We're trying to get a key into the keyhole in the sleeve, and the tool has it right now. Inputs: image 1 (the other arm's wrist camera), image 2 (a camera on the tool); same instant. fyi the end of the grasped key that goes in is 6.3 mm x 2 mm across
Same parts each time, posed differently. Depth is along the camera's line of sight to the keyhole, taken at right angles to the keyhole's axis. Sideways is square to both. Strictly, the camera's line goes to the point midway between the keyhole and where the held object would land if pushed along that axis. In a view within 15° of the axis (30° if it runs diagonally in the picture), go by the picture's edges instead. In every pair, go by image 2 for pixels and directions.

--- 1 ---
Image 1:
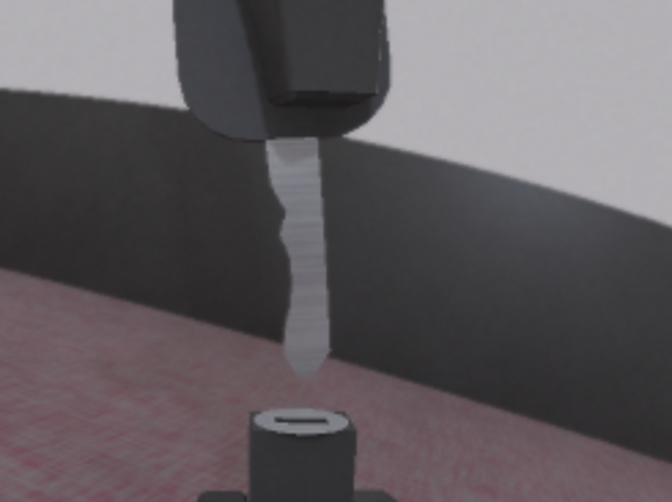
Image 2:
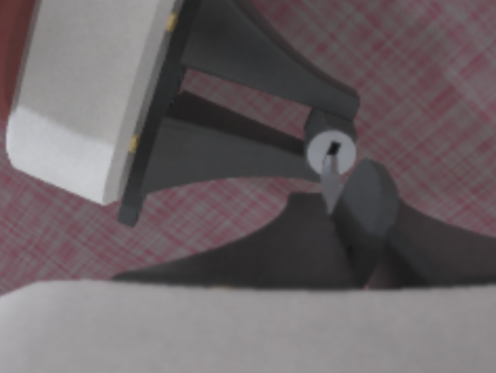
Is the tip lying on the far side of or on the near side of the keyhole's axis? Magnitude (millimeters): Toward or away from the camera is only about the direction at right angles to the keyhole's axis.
Near side, 0.6 mm
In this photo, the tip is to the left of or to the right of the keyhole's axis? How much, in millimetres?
Left, 1.2 mm
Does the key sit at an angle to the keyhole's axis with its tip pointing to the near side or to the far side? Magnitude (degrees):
Far side, 4 degrees
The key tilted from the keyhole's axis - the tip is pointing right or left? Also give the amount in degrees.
Left, 3 degrees
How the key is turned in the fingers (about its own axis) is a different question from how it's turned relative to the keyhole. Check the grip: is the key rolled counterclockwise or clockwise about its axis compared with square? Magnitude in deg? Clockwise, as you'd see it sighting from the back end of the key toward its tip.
Clockwise, 21 degrees
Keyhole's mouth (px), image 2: [331, 153]
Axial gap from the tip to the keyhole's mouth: 6.3 mm

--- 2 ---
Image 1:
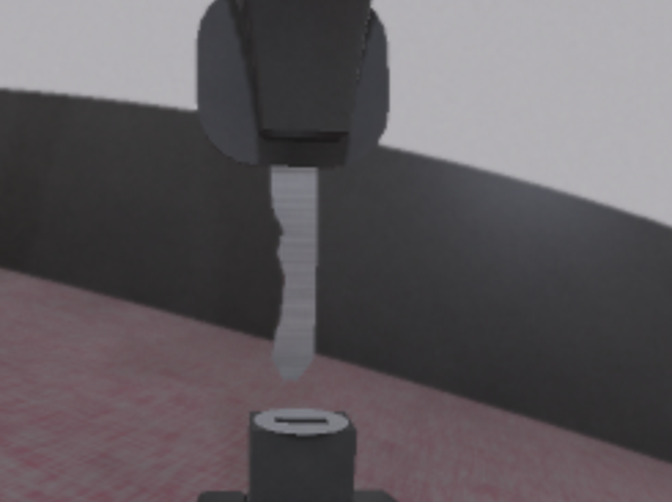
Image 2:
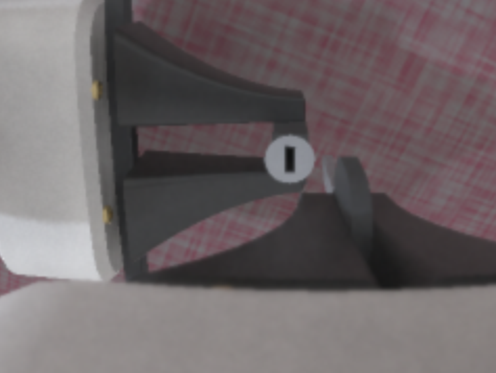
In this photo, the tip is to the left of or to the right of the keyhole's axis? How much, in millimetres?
Right, 8.8 mm
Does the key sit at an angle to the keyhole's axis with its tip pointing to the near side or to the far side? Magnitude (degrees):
0 degrees
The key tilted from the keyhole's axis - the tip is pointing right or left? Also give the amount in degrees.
0 degrees
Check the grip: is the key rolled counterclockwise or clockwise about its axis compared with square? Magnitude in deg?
0 degrees
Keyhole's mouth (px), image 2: [289, 159]
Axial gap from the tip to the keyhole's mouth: 3.6 mm

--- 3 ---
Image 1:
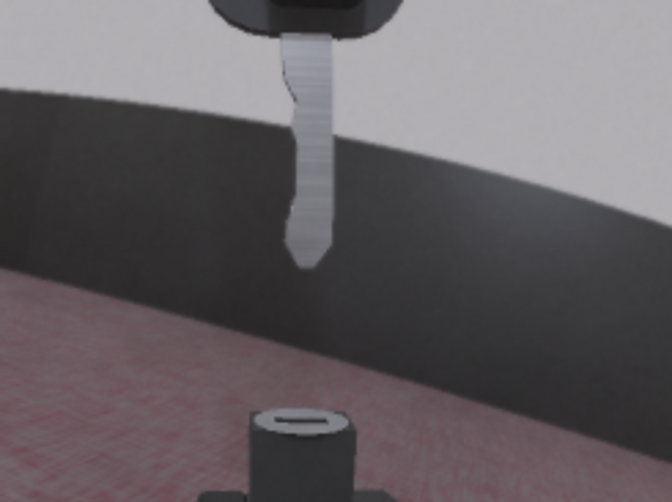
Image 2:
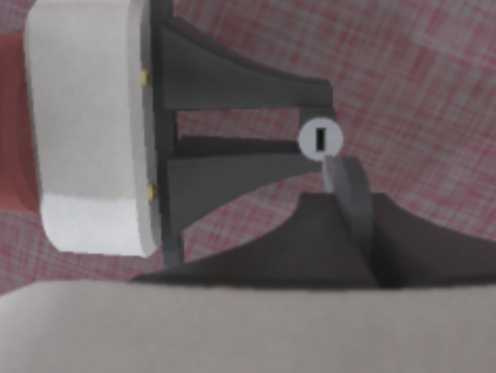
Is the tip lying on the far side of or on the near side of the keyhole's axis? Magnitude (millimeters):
0.0 mm
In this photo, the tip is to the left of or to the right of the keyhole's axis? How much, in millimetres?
0.0 mm
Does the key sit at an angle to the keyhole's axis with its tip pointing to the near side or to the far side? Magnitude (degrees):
0 degrees
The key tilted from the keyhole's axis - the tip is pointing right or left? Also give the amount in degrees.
0 degrees
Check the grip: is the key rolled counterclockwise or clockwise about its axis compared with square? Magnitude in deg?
0 degrees
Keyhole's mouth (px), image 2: [320, 139]
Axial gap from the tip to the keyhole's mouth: 19.8 mm

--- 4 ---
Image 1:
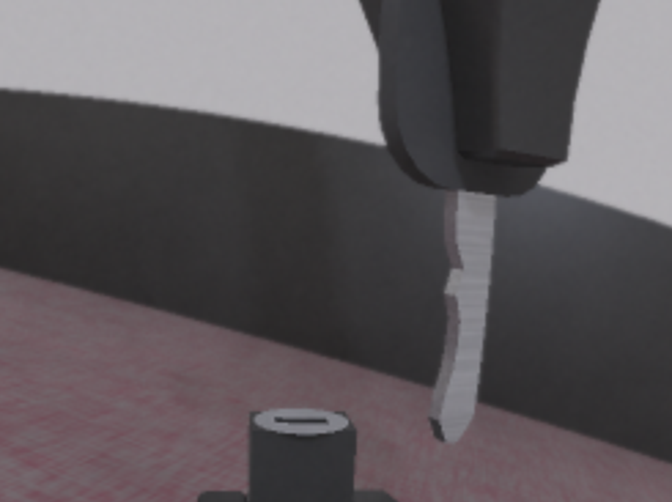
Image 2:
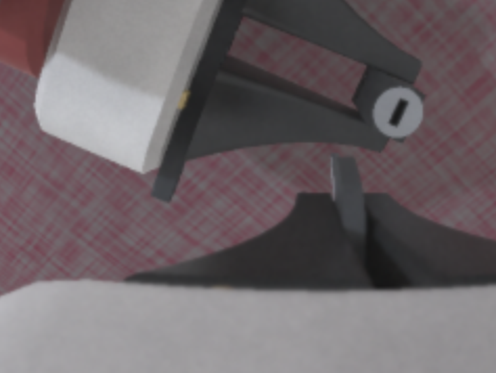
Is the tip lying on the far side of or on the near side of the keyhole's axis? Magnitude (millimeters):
Far side, 1.8 mm
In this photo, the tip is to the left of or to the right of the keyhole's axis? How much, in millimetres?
Left, 19.0 mm
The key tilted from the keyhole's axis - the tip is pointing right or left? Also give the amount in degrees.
Right, 3 degrees
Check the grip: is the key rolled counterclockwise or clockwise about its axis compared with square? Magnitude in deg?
Counterclockwise, 4 degrees
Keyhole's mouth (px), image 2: [398, 112]
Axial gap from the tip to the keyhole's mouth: 0.2 mm

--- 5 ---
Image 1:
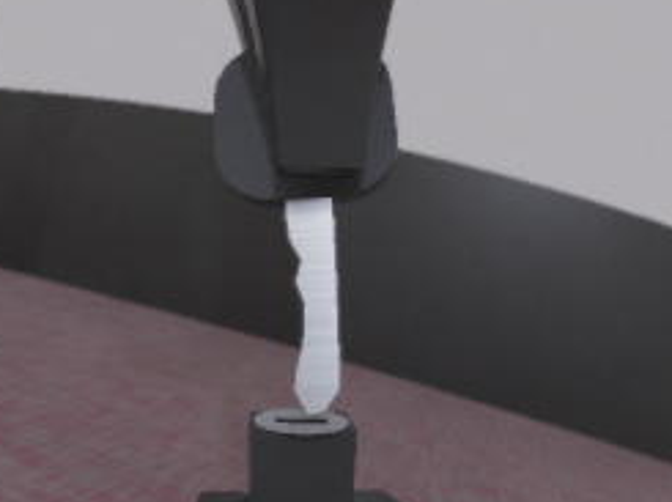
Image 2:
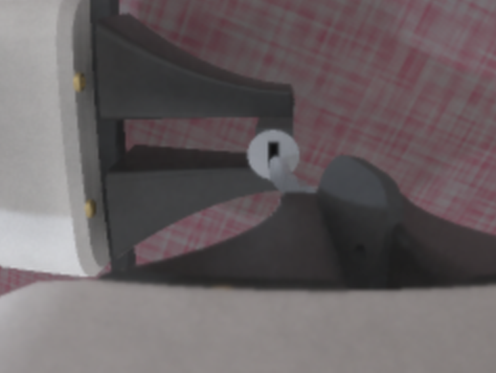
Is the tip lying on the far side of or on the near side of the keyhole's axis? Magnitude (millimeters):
Far side, 1.9 mm
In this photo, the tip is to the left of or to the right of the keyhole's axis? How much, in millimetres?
Right, 0.3 mm
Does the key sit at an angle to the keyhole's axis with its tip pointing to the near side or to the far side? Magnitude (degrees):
Far side, 3 degrees
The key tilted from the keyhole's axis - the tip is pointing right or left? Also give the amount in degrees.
Left, 20 degrees
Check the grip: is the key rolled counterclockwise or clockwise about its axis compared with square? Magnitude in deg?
Clockwise, 13 degrees
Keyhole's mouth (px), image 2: [273, 155]
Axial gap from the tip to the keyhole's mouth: 0.9 mm

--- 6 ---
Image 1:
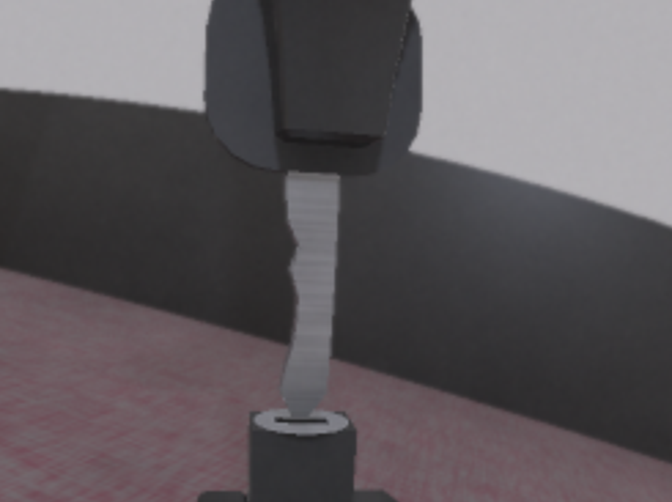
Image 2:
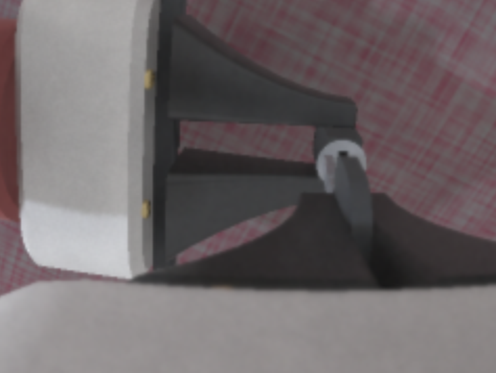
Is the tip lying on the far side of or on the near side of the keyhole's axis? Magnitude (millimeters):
Near side, 2.5 mm
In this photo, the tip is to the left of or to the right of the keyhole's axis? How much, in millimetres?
Left, 3.2 mm
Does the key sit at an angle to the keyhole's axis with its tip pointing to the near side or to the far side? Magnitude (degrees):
Near side, 2 degrees
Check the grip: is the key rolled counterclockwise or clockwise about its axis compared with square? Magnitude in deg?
0 degrees
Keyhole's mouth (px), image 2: [341, 164]
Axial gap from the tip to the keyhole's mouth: 1.9 mm
